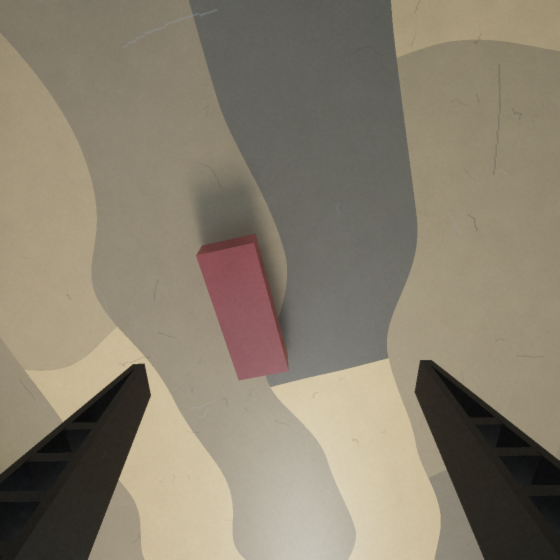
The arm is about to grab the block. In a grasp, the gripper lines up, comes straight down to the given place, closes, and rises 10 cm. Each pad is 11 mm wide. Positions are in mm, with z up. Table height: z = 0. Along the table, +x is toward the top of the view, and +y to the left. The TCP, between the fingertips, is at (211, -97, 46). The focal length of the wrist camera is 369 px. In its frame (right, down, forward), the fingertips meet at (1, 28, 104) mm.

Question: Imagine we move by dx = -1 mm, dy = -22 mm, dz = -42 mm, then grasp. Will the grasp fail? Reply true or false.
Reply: true

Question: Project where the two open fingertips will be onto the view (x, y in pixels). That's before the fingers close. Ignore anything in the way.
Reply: (239, 310) and (435, 308)

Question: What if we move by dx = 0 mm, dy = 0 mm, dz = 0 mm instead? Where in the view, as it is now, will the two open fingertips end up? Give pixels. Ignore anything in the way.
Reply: (149, 379) and (418, 376)

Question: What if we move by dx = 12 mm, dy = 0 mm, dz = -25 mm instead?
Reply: (167, 302) and (396, 299)
